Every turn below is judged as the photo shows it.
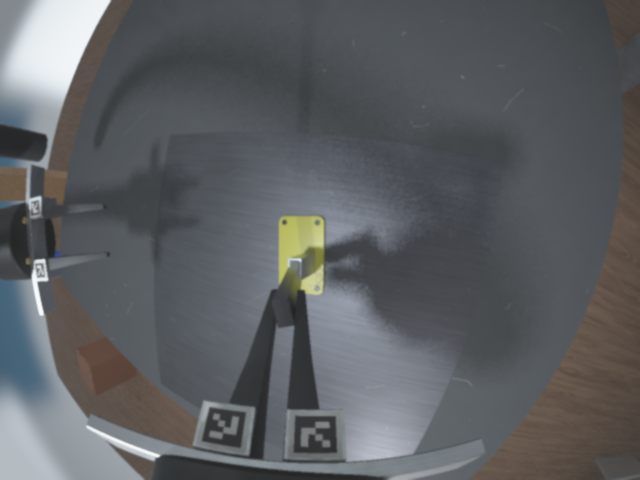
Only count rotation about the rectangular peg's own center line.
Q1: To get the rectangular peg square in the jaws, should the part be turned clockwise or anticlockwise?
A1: clockwise

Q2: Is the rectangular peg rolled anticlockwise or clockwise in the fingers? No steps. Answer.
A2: anticlockwise
